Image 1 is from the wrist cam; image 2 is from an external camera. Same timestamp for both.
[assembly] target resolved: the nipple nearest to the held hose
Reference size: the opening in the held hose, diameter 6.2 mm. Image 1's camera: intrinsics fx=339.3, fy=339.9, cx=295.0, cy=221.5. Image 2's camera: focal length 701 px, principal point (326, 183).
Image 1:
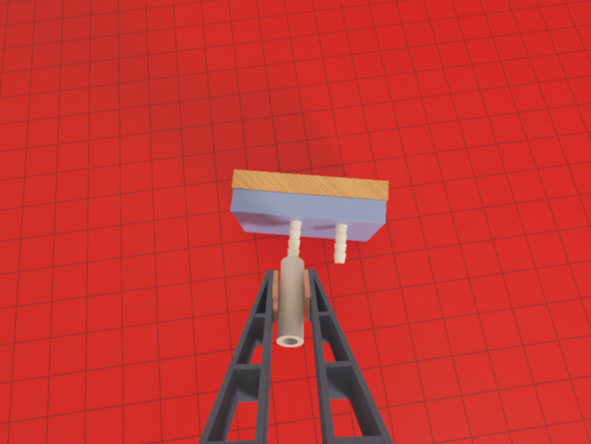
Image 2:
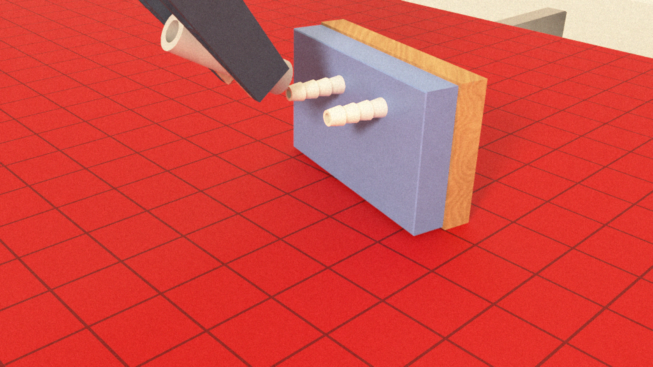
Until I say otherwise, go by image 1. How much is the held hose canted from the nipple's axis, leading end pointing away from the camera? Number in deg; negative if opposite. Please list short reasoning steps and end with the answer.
If it were straight, the held hose would be seen about 83° from end-on
It's seen about 54° from end-on
Its rear end leans 83 - 54 = 29° closer to the camera, so its leading end points farther from the camera
=> 29
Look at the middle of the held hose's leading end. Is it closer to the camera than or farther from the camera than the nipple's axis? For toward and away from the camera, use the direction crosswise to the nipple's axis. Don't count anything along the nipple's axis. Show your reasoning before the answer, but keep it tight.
Image 1: leading end at (292, 262), nipple at (292, 258)
Image 2: leading end at (281, 77), nipple at (288, 93)
Let g be the gap along the axis, d the offset away from image 1's camera, and s the offset to the right in image 1
s ≈ 0.1 mm
In image 1 it looks 1.8 mm out along the axis: 0.99 g + 0.14 d = 1.8
In image 2 it looks -5.0 mm across the axis (down is positive): 0.92 d + 0.4 s = -5.0
Solving: g = 2.6 mm, d = -5.5 mm
=> Closer
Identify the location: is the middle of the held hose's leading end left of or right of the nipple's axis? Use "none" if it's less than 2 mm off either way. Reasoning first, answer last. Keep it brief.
Leading end at (292, 262), nipple at (292, 258)
Gap along the axis ≈ 2.6 mm
Pushed straight on, it lands at (293, 257)
Its miss has a component of 0.2 px right
Scale that way ≈ 2.1 px/mm
Offset = 0.2 / 2.1 = 0.1 mm
=> none
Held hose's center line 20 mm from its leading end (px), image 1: (291, 300)
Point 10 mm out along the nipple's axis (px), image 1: (290, 279)
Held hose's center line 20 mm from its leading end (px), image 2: (227, 54)
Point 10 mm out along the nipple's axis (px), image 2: (258, 98)
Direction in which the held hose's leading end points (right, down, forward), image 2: [0.71, 0.22, 0.67]
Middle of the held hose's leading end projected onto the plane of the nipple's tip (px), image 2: (289, 76)
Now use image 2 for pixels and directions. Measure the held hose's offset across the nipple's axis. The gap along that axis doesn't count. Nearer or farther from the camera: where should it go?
farther
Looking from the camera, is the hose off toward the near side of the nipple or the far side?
Near side
